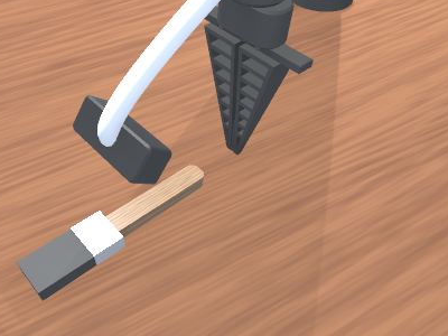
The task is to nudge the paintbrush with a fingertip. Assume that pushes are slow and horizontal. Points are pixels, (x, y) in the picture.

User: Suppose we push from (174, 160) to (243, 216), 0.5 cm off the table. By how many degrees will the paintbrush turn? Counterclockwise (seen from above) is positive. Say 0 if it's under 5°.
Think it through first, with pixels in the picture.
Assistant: In the picture, it goes mostly right.
The center of mass is at (112, 228).
The push's line passes above the center of mass.
Pushing right, above the center of mass, turns it clockwise.
Answer: -23
